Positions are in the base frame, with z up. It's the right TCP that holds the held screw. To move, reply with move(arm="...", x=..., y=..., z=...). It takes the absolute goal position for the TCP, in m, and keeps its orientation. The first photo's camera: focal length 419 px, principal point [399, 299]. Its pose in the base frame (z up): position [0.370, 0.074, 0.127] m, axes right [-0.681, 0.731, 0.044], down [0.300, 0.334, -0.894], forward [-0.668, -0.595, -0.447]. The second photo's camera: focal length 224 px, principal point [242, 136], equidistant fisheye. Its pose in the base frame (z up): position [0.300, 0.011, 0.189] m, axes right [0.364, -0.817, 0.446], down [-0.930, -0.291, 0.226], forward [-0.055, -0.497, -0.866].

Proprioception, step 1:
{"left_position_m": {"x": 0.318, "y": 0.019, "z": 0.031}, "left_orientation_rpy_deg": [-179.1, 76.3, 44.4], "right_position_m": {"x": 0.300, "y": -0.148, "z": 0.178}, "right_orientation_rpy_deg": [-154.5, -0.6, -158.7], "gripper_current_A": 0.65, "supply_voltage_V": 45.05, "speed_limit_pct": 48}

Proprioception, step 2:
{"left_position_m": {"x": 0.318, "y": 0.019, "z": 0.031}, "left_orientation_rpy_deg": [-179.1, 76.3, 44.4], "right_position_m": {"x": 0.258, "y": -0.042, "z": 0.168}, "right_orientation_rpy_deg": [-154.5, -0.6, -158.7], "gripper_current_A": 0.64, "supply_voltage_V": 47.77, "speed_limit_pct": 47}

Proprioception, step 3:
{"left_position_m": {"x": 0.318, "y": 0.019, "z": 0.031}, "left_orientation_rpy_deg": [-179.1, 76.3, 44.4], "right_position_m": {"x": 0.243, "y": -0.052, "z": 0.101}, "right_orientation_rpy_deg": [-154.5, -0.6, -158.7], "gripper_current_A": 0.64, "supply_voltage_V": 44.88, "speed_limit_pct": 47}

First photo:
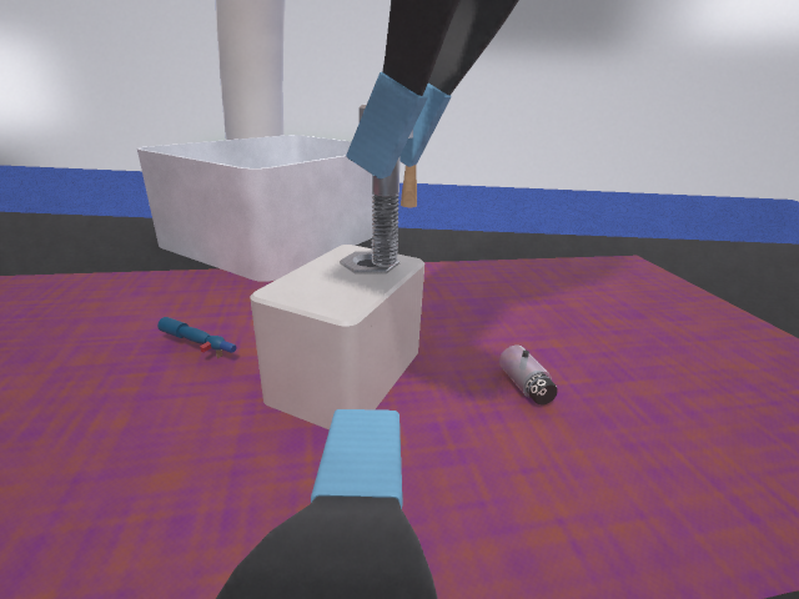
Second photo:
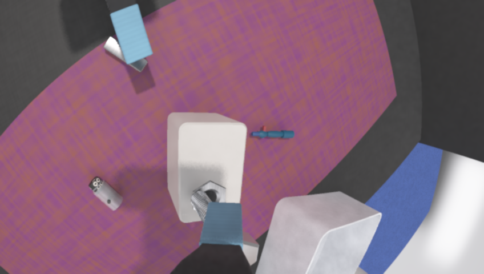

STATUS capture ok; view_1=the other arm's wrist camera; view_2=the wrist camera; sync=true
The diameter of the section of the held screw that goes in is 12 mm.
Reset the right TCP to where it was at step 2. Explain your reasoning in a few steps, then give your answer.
Now at {"x": 0.243, "y": -0.052, "z": 0.101}
Move by {"x": 0.015, "y": 0.010, "z": 0.067}
x: 0.243 + 0.015 = 0.258
y: -0.052 + 0.010 = -0.042
z: 0.101 + 0.067 = 0.168
So: move(arm="right", x=0.258, y=-0.042, z=0.168)

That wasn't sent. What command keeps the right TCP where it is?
move(arm="right", x=0.243, y=-0.052, z=0.101)

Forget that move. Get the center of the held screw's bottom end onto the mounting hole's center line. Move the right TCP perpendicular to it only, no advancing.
move(arm="right", x=0.243, y=-0.062, z=0.101)
